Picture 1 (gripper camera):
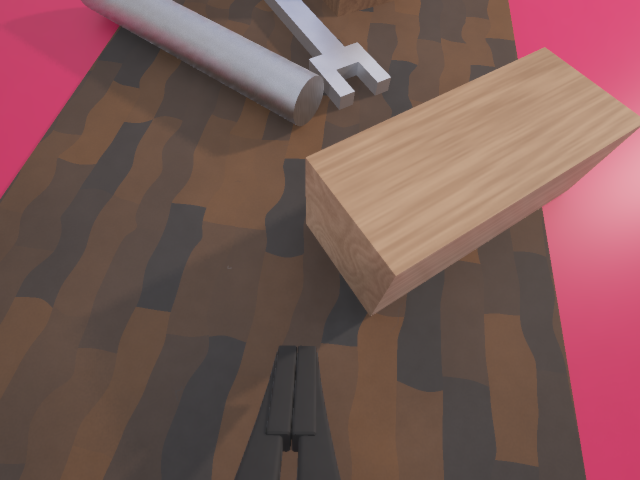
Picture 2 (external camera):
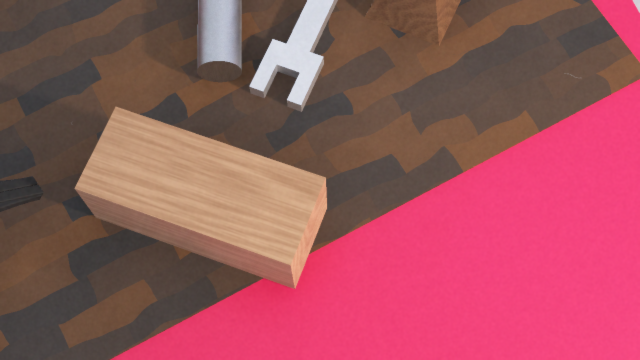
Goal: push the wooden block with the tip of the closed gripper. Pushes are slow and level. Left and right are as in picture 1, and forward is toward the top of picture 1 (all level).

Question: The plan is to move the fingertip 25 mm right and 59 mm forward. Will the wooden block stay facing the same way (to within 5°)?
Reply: No.

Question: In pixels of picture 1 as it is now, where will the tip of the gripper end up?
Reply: (353, 223)

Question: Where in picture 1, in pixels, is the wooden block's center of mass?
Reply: (460, 176)

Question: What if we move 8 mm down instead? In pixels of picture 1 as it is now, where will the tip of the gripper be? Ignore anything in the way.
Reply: (297, 356)

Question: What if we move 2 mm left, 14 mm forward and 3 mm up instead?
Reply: (292, 315)
